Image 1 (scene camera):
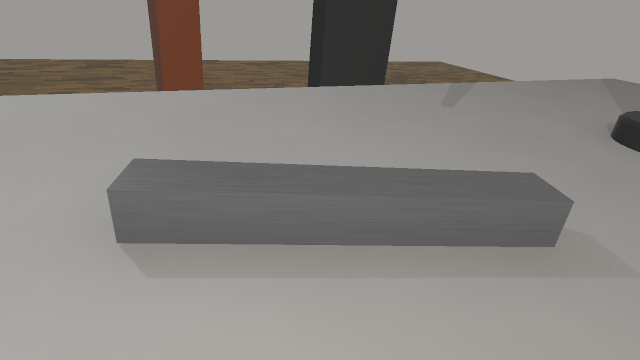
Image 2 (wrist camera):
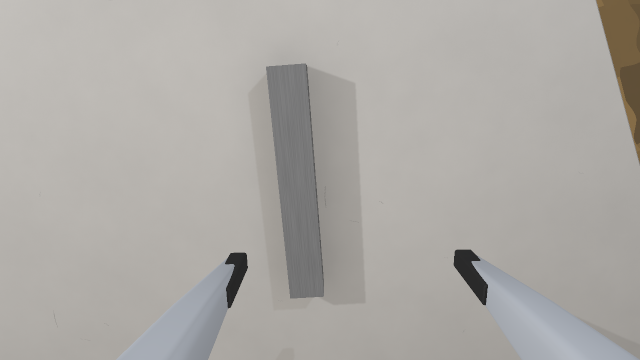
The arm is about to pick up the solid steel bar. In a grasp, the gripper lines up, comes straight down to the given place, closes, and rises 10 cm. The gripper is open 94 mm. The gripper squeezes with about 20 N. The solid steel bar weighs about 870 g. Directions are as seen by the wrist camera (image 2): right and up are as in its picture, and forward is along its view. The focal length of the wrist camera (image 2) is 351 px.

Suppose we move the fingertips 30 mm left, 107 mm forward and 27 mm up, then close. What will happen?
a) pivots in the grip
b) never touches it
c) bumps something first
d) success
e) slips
d

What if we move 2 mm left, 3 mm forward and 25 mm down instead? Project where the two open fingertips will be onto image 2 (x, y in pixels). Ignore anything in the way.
[244, 313] and [446, 310]

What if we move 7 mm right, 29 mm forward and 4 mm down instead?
[272, 254] and [446, 252]

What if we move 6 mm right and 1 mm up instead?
[261, 258] and [467, 255]

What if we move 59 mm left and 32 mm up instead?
[117, 191] and [322, 188]

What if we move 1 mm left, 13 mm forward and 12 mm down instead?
[251, 279] and [441, 276]

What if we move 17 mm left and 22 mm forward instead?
[223, 250] and [404, 248]

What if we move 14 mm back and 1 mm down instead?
[240, 270] and [466, 267]
